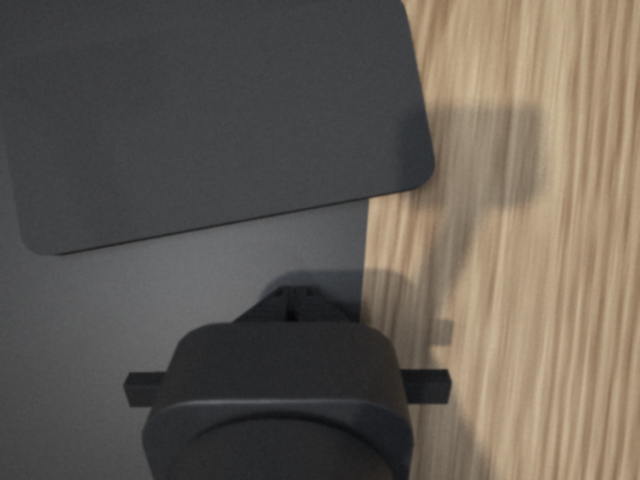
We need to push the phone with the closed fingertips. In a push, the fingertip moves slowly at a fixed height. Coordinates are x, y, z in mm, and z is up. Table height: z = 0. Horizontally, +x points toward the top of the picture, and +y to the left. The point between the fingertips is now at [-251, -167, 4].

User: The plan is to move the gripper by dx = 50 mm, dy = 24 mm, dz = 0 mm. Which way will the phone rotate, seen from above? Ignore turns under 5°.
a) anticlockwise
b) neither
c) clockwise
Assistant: b

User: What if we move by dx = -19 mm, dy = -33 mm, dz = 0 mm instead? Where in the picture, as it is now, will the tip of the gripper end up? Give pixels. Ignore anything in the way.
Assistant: [383, 343]
